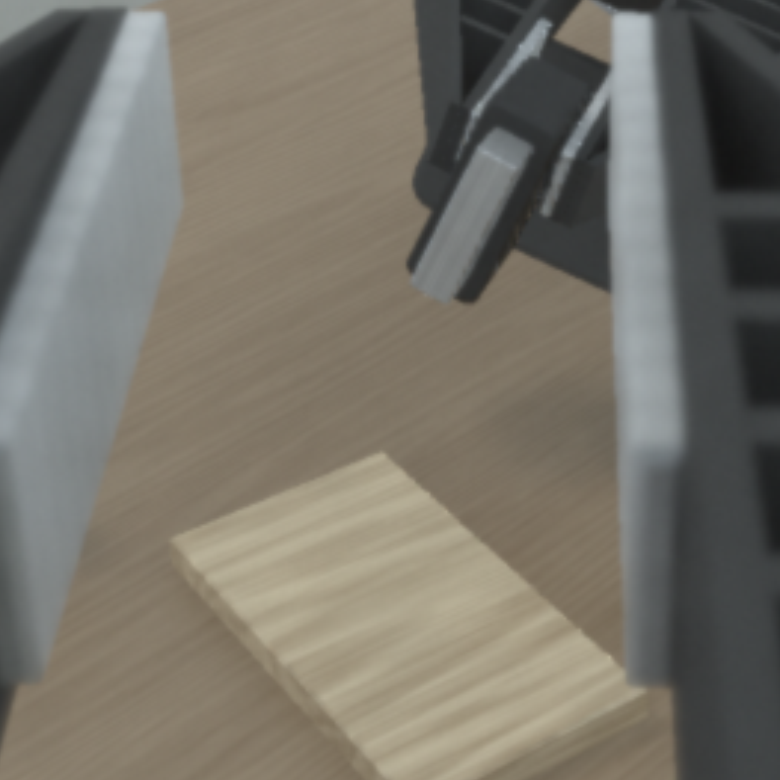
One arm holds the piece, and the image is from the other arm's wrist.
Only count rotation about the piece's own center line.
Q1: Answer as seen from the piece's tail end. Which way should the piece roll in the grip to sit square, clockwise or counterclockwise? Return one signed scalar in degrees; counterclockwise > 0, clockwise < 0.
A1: -4.5

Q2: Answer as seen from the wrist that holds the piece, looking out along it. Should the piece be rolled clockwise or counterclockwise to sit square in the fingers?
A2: Clockwise

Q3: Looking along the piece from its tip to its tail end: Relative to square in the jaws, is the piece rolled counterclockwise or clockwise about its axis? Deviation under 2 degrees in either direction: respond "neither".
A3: Clockwise
